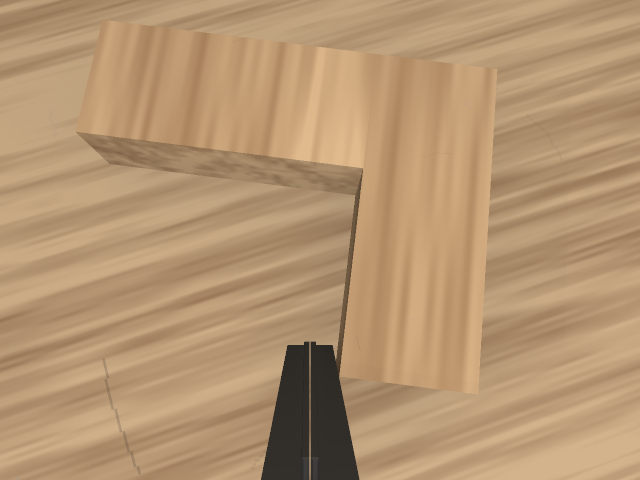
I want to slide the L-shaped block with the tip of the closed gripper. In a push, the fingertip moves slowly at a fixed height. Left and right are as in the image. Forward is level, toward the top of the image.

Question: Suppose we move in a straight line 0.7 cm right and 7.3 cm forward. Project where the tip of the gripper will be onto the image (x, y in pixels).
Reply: [337, 77]

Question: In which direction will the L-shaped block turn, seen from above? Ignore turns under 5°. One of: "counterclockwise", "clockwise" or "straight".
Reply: straight
